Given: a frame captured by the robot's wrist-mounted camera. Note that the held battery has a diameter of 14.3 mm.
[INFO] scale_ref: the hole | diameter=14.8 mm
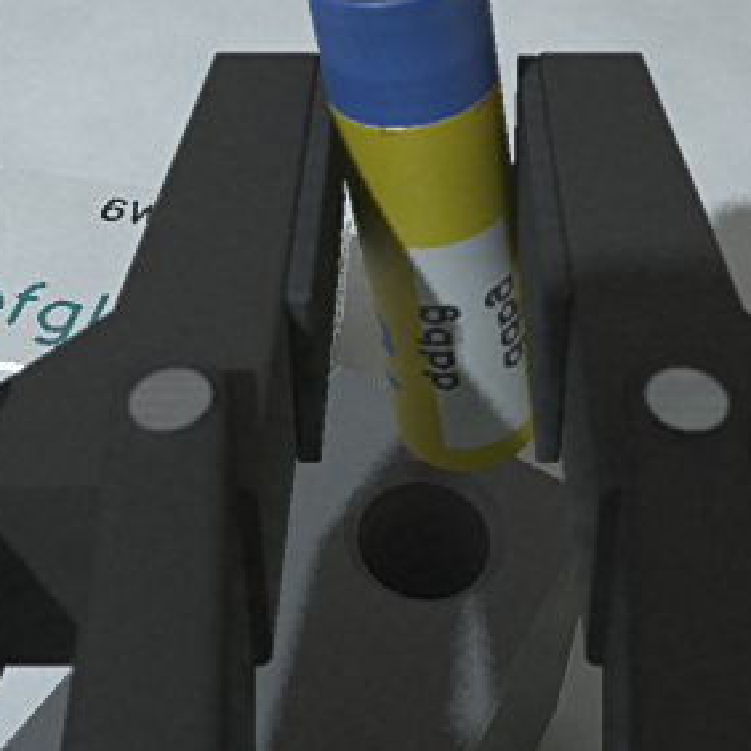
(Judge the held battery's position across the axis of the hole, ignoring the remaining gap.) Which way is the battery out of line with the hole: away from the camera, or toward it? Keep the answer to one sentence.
It is out of line toward the camera.
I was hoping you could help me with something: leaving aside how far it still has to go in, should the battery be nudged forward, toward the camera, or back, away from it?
back
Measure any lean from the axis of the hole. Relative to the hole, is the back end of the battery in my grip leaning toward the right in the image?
No
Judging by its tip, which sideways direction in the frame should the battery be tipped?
Left
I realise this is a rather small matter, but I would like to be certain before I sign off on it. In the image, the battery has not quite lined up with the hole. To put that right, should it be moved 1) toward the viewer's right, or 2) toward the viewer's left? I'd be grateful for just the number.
2
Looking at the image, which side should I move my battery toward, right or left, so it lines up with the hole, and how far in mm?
Left, 2.7 mm
